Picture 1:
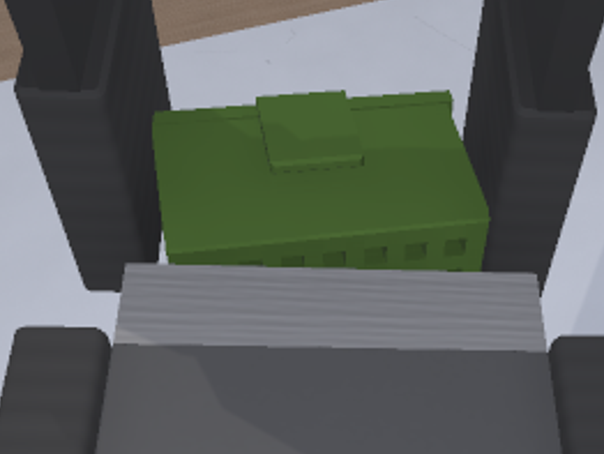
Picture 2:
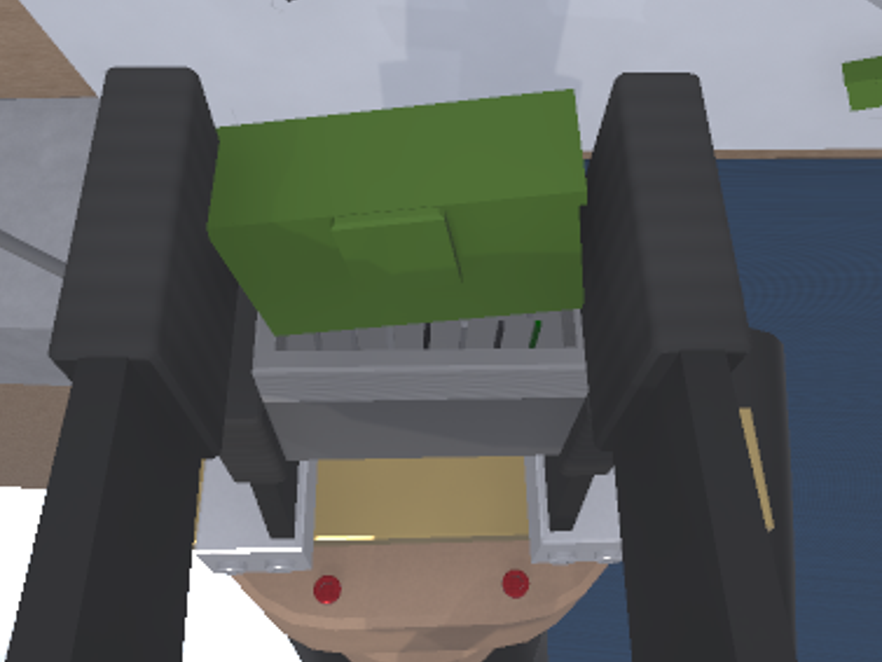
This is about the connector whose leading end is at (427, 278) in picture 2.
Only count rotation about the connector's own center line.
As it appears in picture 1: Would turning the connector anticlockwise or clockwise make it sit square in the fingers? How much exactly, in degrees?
0°
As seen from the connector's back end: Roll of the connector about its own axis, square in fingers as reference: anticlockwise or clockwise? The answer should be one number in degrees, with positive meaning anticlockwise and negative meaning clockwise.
0
